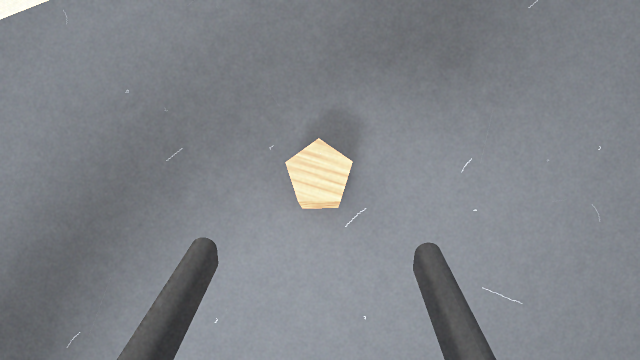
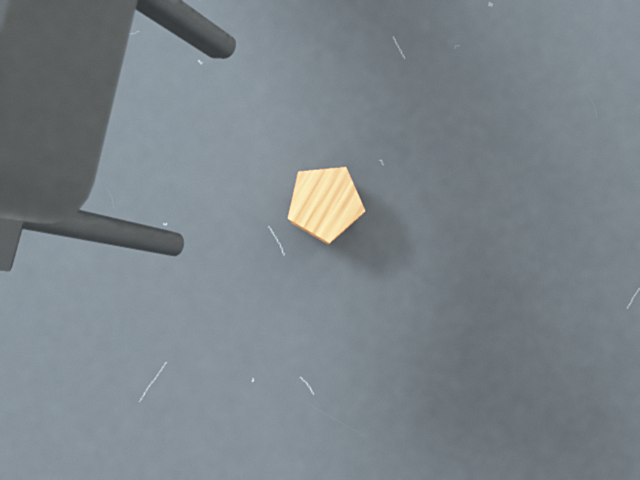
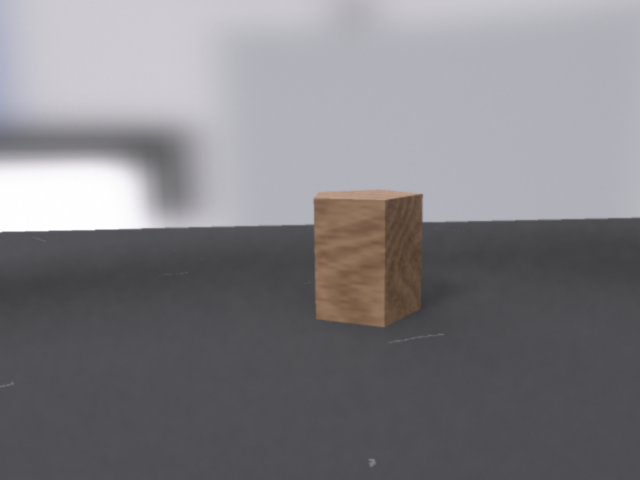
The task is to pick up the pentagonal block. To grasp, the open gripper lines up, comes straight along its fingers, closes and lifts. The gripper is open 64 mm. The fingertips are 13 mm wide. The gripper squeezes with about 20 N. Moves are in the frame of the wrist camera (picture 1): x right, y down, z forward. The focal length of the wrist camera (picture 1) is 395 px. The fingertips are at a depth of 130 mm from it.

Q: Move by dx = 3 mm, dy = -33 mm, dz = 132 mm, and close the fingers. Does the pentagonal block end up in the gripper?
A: Yes.
